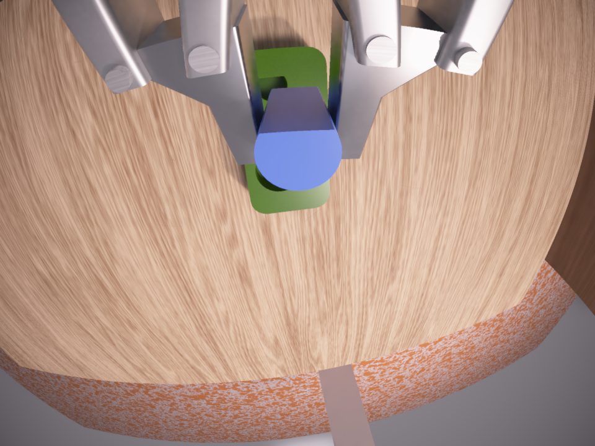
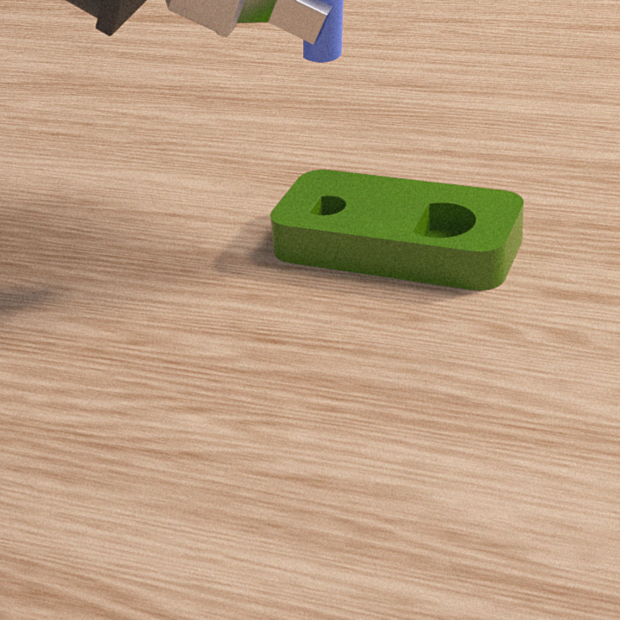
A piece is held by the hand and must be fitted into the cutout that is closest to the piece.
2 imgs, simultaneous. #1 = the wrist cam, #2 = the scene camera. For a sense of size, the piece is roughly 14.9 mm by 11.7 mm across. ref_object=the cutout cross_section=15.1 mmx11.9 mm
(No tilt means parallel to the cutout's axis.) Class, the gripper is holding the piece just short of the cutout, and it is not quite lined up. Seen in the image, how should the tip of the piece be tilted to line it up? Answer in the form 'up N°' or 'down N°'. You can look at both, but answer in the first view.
down 7.9°
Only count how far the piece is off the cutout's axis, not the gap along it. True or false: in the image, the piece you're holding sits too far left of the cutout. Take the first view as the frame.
False
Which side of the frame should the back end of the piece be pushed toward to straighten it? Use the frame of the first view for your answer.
Right
